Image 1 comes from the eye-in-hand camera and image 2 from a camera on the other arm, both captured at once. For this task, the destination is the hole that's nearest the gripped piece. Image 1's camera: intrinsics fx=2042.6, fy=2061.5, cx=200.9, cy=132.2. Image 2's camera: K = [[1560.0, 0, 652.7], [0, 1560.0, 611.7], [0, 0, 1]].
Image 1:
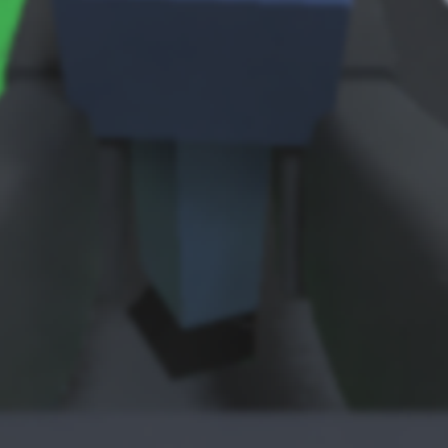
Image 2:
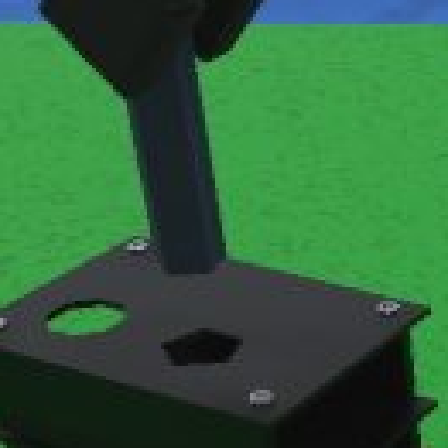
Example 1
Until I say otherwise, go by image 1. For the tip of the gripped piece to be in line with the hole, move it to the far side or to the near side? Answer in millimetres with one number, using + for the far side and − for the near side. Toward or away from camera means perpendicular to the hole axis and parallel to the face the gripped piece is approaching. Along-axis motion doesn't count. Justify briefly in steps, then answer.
Image 1: bottom at (206, 268), hole at (198, 314)
Image 2: bottom at (190, 261), hole at (202, 347)
Let g be the gap along the axis, d the offset away from image 1's camera, and s the offset to the right in image 1
s ≈ 0.8 mm
In image 1 it looks 4.3 mm out along the axis: 0.28 g + 0.96 d - 0.01 s = 4.3
In image 2 it looks 14.6 mm out along the axis: 0.9 g + 0.29 d + 0.34 s = 14.6
Solving: g = 16.0 mm, d = -0.2 mm
Answer: 0.2
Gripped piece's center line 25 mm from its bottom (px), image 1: (206, 180)
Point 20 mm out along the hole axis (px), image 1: (197, 254)
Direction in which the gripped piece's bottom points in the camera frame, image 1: [0.00, 0.36, 0.93]
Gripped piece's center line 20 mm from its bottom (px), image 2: (170, 148)
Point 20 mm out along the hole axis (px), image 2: (183, 241)
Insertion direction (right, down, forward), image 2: [-0.01, 0.80, 0.60]
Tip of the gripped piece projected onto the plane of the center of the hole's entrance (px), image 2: (205, 345)
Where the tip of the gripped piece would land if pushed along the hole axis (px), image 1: (206, 315)
